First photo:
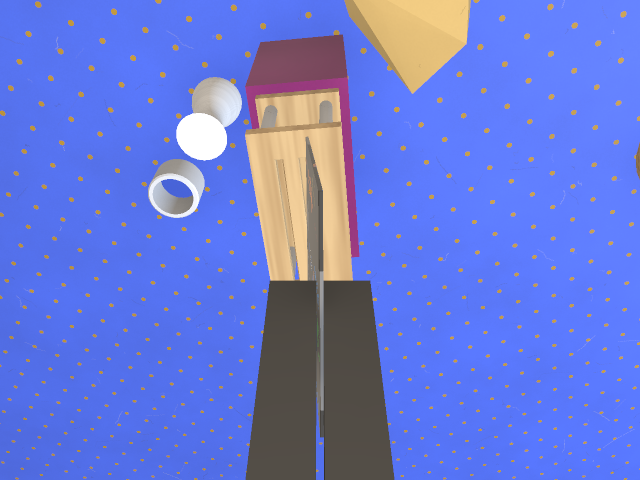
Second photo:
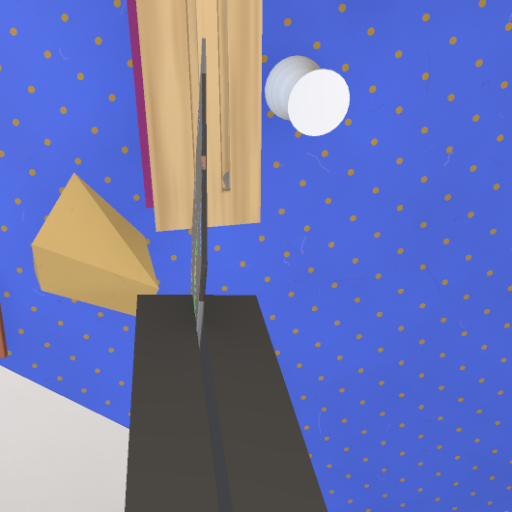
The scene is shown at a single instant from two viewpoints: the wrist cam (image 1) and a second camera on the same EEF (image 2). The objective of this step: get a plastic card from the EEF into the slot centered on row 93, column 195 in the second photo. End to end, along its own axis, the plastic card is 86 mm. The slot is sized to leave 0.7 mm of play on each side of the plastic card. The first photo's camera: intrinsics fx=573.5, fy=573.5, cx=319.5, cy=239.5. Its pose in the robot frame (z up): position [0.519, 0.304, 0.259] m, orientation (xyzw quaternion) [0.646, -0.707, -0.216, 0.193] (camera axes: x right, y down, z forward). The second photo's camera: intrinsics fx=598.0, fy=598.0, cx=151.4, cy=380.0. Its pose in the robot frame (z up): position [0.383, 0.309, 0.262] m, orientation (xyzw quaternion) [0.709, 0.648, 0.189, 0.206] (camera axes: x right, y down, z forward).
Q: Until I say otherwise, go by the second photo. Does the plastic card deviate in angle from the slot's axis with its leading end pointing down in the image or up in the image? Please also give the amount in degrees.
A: 17° up
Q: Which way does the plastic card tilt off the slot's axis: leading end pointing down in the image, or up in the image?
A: up
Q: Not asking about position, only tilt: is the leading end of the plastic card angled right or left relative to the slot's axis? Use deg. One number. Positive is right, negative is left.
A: 3
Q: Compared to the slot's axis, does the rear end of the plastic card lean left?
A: yes
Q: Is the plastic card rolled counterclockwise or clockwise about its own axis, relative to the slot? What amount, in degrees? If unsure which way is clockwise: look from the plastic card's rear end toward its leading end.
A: 5° clockwise
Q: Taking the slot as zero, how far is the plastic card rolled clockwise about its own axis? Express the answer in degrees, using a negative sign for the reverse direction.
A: 5
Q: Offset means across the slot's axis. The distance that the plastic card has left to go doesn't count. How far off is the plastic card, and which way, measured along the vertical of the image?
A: 11.5 mm toward the bottom
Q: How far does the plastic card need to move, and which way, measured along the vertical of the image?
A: 11.5 mm toward the top
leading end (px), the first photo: (308, 215)
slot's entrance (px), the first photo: (310, 226)
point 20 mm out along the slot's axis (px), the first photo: (308, 257)
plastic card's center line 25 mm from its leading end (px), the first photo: (310, 236)
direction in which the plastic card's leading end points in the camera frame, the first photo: [-0.05, -0.29, 0.96]
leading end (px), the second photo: (197, 145)
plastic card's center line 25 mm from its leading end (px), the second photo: (197, 196)
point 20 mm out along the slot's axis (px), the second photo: (200, 104)
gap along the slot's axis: 11.6 mm
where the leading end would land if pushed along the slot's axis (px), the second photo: (195, 137)
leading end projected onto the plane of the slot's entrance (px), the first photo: (308, 199)
